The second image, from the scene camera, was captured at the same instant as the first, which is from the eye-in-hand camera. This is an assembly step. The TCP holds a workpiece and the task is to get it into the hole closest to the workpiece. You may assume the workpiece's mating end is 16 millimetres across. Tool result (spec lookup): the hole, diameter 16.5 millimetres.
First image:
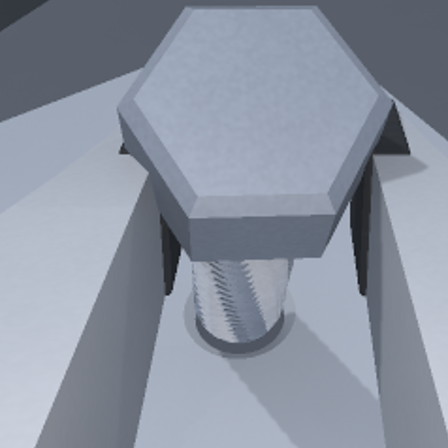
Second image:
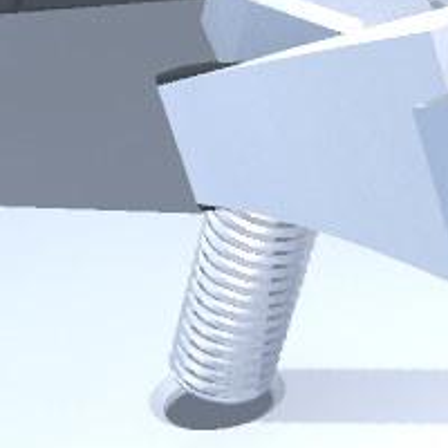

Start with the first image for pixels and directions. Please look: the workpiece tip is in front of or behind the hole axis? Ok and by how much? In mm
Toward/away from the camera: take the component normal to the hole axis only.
1.5 mm in front
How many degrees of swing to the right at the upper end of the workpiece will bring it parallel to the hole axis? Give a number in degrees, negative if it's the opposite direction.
-3
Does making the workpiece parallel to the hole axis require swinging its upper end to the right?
No
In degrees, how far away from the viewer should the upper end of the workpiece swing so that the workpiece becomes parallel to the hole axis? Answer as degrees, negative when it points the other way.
21
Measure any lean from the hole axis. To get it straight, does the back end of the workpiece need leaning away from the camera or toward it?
Away from the camera
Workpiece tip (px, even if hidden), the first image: (238, 301)
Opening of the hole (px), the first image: (239, 311)
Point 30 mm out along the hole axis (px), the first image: (233, 197)
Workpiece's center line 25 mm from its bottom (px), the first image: (242, 254)
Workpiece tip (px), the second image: (221, 370)
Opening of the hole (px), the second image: (218, 394)
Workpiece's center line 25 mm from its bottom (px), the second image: (255, 246)
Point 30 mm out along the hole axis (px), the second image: (196, 219)
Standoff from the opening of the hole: 4.8 mm
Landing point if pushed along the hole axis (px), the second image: (224, 397)
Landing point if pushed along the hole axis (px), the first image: (239, 317)
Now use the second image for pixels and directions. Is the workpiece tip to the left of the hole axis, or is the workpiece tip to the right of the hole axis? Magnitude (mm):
0.9 mm right
